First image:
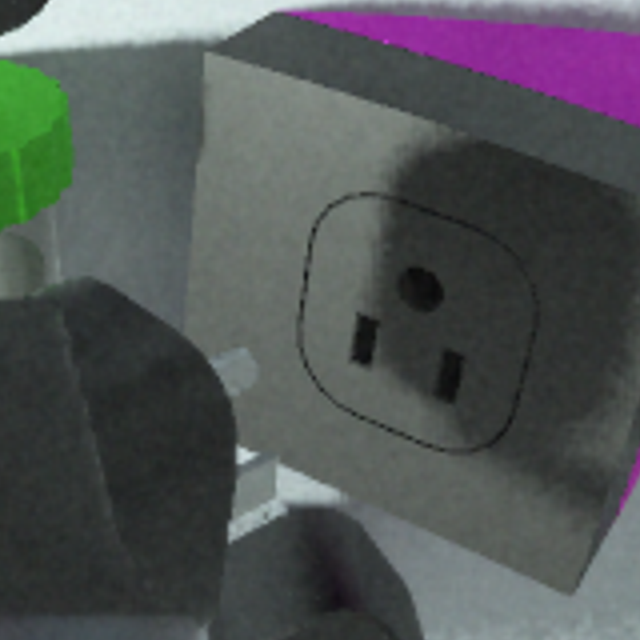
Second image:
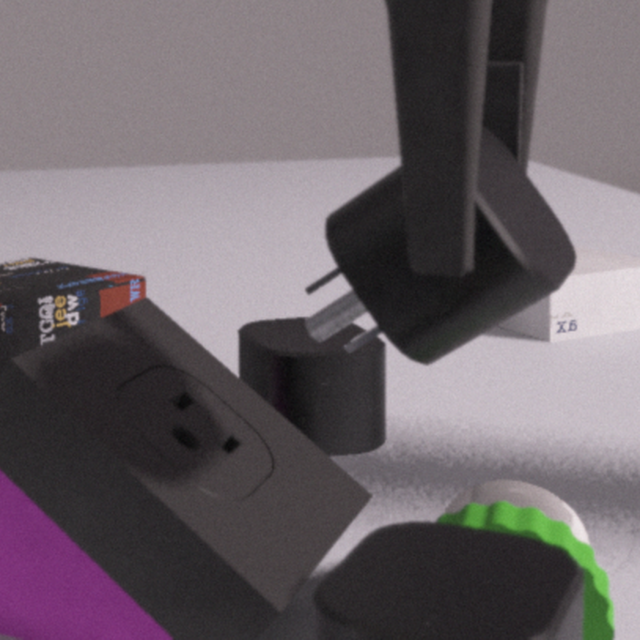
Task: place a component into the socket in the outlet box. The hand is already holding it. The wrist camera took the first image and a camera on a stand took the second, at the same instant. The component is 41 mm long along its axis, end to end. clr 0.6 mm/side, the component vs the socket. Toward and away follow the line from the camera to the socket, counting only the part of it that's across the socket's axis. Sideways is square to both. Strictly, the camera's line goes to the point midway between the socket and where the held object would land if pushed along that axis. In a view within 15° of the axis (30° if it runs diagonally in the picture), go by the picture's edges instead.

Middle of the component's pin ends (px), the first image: (241, 408)
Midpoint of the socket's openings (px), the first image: (412, 327)
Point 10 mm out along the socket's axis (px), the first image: (381, 361)
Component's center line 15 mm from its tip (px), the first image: (139, 456)
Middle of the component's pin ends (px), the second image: (321, 324)
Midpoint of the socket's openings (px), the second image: (197, 429)
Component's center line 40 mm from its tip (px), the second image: (512, 202)
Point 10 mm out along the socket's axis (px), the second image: (225, 393)
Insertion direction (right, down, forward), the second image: [-0.50, 0.75, 0.43]
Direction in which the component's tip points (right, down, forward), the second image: [-0.68, 0.53, 0.51]
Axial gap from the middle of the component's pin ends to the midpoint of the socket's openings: 36 mm
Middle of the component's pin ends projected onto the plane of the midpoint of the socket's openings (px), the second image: (211, 459)
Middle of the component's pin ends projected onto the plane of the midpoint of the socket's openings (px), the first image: (375, 276)
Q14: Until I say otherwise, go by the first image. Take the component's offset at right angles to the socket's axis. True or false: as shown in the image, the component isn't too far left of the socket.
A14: False
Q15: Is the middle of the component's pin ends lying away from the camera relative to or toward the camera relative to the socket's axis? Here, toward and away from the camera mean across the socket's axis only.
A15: Toward
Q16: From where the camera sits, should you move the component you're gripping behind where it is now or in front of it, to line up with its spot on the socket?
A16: Behind
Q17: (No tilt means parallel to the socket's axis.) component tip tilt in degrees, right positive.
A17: 15
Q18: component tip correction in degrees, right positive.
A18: -15
